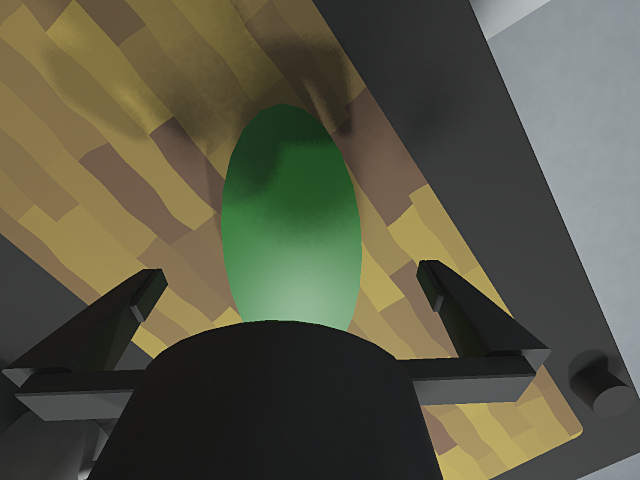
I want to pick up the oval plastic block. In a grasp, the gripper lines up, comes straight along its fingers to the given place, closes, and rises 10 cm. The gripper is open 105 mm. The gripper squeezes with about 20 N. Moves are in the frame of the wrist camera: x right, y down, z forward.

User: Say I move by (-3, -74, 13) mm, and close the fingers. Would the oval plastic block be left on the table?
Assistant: Yes.

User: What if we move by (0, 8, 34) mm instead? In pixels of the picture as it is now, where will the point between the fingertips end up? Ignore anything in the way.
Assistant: (298, 279)
